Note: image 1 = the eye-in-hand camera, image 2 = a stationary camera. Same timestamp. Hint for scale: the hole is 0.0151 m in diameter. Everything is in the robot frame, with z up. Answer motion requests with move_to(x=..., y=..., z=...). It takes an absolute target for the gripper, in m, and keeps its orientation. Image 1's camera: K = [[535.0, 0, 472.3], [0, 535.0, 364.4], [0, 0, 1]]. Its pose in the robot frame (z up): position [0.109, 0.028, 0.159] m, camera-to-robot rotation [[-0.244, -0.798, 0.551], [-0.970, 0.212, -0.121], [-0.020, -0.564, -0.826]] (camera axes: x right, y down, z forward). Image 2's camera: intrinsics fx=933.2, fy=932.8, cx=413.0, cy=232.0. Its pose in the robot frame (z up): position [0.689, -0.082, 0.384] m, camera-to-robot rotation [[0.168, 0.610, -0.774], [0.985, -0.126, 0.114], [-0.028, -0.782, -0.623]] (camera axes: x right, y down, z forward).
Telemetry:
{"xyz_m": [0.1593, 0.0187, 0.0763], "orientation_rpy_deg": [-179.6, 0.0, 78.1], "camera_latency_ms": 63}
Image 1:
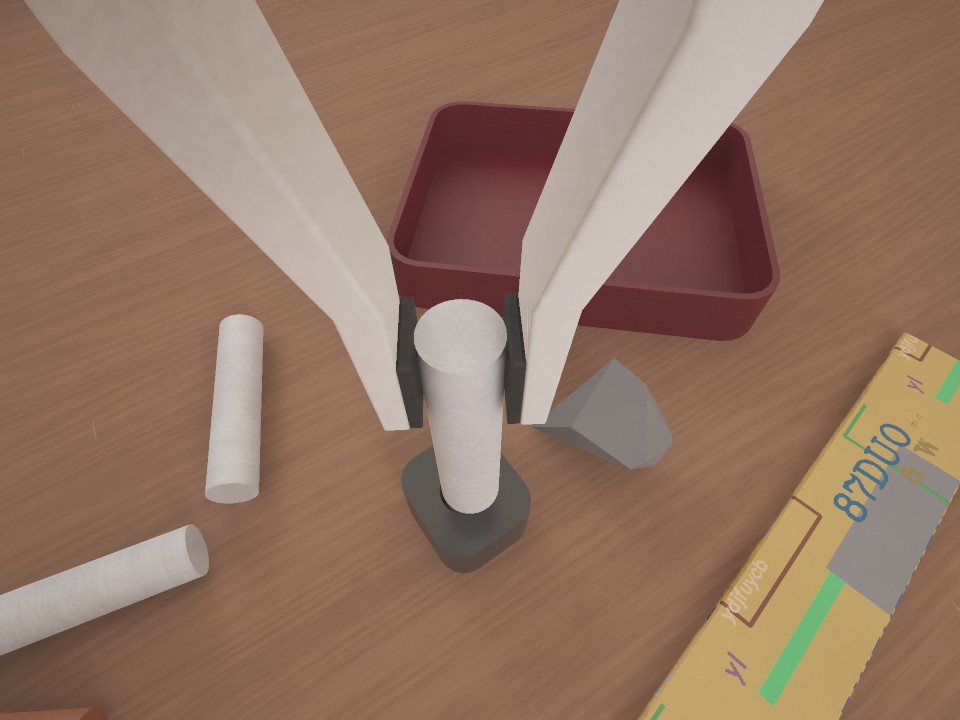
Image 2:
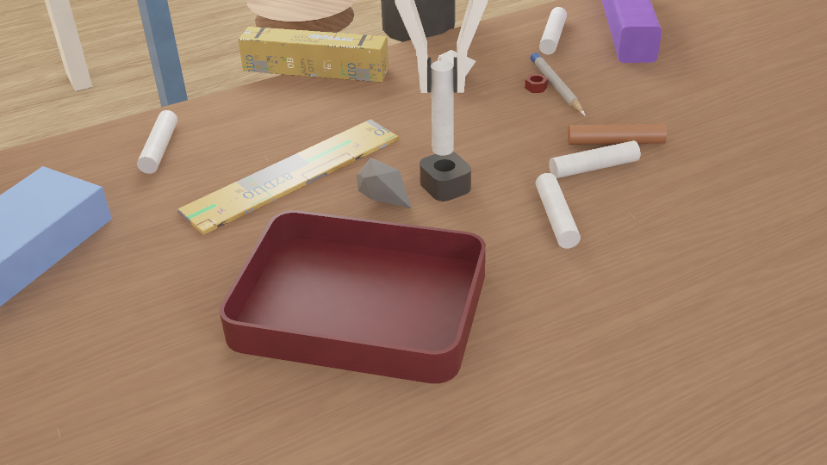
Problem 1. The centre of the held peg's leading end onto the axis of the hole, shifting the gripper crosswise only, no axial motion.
move_to(x=0.1628, y=0.0190, z=0.0763)
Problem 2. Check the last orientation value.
[-179.6, 0.0, 78.1]
